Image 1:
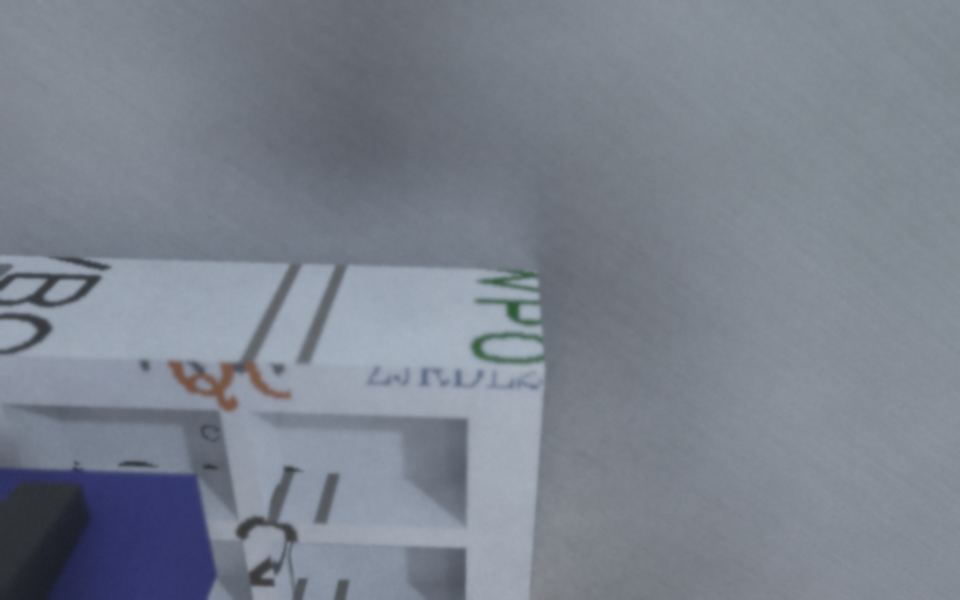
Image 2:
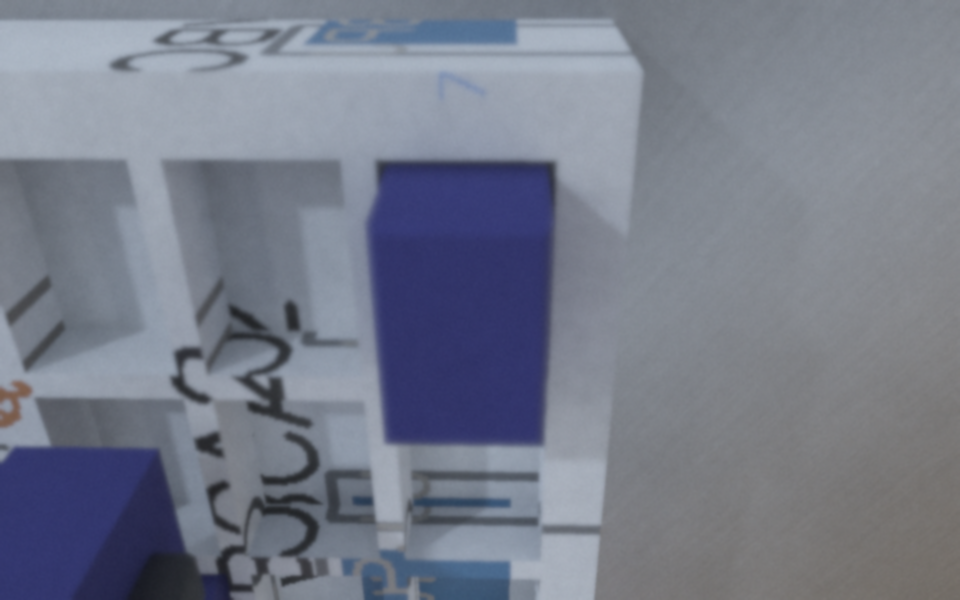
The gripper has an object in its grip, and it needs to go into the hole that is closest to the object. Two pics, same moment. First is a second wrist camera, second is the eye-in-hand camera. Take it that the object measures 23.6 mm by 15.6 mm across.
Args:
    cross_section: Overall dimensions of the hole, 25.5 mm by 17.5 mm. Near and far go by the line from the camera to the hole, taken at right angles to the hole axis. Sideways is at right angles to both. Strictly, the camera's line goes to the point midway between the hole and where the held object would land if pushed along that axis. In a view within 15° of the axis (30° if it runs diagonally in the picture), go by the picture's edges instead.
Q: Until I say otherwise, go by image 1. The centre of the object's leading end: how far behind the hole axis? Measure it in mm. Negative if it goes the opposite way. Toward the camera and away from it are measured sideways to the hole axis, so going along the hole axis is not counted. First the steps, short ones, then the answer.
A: Image 1: leading end at [106, 518], hole at [125, 465]
Image 2: leading end at [115, 522], hole at [133, 481]
Let g be the gap along the axis, d the offset away from image 1's camera, and s the offset to the right in image 1
s ≈ 1.4 mm
In image 1 it looks 6.0 mm out along the axis: 0.73 g + 0.68 d - 0.01 s = 6.0
In image 2 it looks 0.6 mm across the axis (right is positive): 1.0 d - 0.01 s = 0.6
Solving: g = 7.7 mm, d = 0.6 mm
=> 0.6

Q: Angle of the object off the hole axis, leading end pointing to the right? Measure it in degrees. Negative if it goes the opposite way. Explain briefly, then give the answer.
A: Leading end at [106, 518]
10 mm back along its center line: [64, 589]
If it were straight, that would be at [64, 589]
The difference has a component of 0.2 px to the left
At about 10.16 px/mm, that's 0.2 / 10.16 = 0.0 mm
Its rear end leans asin(0.0 / 10) = 0° that way
=> 0

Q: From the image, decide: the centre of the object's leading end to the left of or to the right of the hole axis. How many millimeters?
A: right, 1.4 mm

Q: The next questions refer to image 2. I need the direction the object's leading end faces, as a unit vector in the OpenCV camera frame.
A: [0.03, -0.50, 0.87]

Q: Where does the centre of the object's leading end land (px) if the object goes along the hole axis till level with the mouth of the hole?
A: [142, 476]

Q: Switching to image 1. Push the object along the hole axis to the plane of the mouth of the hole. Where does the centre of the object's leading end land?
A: [133, 473]

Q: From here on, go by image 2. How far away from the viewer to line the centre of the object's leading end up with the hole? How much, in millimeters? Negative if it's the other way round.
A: 1.4

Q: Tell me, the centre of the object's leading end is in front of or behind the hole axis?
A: in front
